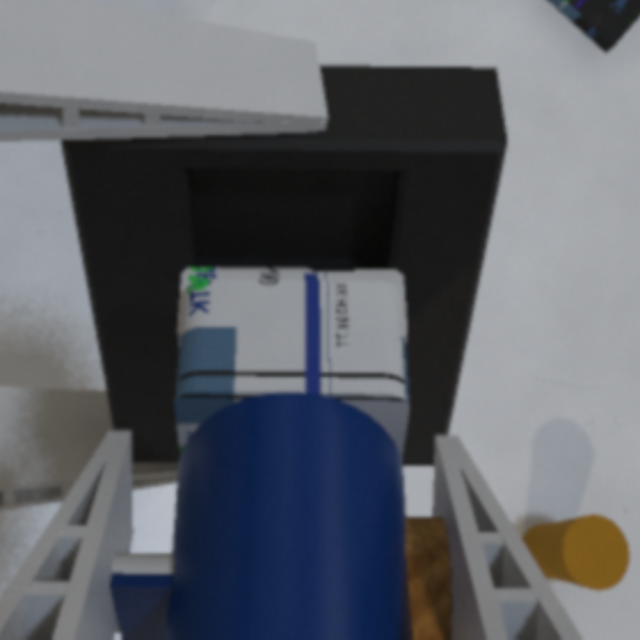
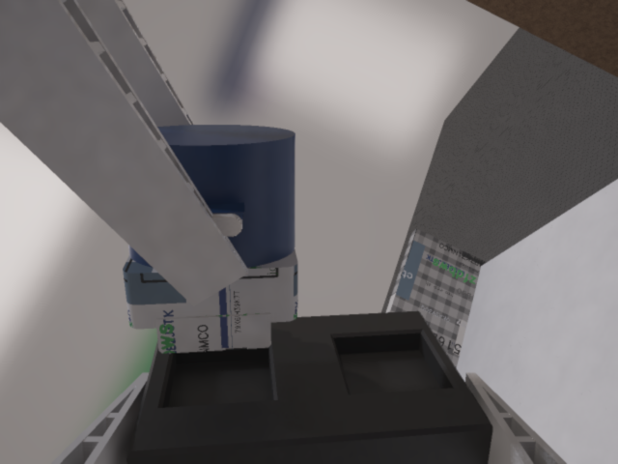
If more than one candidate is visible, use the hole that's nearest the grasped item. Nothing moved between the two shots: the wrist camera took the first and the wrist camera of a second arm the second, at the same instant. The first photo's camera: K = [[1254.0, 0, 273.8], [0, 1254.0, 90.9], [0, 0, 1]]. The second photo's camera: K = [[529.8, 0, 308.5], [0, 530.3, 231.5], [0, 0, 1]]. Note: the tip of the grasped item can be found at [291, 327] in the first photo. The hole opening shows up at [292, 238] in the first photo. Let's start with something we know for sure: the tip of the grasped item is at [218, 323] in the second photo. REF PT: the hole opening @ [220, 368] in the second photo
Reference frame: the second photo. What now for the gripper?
It's lined up and straight, so slide it straight in.
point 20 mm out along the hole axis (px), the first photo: [291, 351]
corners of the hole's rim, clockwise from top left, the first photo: [185, 172], [400, 174], [386, 298], [195, 295]
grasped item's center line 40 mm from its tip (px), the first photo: [289, 603]
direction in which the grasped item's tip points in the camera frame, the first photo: [0.02, -0.72, 0.69]
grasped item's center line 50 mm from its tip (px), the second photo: [208, 158]
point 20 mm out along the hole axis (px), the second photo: [217, 311]
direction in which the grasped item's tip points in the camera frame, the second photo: [-0.01, 0.94, 0.35]
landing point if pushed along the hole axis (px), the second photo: [220, 368]
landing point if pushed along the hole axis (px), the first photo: [292, 238]

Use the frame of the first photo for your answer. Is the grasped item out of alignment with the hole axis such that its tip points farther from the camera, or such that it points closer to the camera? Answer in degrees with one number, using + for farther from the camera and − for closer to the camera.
0

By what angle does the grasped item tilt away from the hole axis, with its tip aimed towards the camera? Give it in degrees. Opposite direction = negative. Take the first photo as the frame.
0
